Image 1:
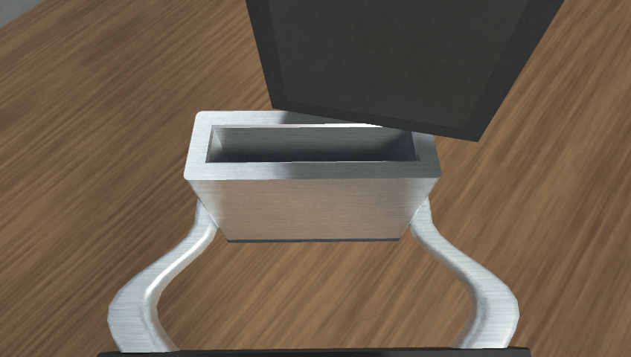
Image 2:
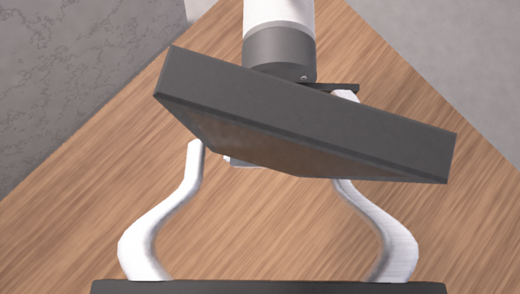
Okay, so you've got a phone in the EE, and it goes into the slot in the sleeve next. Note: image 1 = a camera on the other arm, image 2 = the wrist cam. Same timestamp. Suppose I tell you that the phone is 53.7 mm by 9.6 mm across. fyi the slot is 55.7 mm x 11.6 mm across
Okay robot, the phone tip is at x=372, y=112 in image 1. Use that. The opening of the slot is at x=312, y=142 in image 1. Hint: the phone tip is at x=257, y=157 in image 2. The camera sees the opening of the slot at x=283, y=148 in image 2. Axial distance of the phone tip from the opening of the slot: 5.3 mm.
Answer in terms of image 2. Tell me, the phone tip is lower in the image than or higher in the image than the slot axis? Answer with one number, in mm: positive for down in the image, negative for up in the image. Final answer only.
+5.6
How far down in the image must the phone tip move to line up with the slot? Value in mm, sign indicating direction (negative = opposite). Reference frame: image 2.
-5.6
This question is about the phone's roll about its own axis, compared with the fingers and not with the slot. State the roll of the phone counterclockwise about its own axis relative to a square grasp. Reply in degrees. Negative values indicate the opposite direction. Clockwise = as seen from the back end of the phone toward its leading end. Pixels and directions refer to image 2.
-16
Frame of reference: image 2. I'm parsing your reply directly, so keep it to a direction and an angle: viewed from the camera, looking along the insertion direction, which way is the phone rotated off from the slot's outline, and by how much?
clockwise 15°
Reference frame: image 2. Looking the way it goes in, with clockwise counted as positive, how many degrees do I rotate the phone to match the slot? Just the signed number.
-15
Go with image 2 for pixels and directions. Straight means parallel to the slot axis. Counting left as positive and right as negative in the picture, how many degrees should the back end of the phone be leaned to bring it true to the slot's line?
3°
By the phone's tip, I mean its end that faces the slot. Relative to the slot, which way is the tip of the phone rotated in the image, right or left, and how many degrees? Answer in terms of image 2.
Left, 3 degrees
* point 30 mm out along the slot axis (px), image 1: x=311, y=53
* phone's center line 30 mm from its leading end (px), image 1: x=386, y=9
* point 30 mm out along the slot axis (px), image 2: x=289, y=143
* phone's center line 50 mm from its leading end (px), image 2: x=266, y=150
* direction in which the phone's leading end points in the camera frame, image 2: [-0.09, 0.10, 0.99]
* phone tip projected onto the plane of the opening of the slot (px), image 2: x=257, y=157
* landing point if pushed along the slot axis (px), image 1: x=369, y=125
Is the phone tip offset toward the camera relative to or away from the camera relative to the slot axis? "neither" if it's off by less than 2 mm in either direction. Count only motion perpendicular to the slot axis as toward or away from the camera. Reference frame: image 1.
away
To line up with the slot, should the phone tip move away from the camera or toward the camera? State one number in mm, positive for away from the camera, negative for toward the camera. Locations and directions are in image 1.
-8.1
